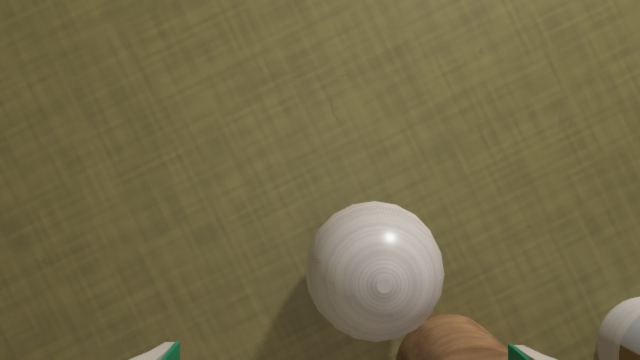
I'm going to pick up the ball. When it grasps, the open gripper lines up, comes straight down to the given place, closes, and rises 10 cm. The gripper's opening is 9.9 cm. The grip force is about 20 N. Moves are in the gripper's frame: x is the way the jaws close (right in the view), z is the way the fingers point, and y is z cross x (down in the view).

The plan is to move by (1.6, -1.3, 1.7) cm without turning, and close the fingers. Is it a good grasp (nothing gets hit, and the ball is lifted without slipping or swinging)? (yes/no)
no

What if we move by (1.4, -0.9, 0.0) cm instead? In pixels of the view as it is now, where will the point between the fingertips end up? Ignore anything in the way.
(391, 323)

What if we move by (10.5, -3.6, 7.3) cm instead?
(555, 215)
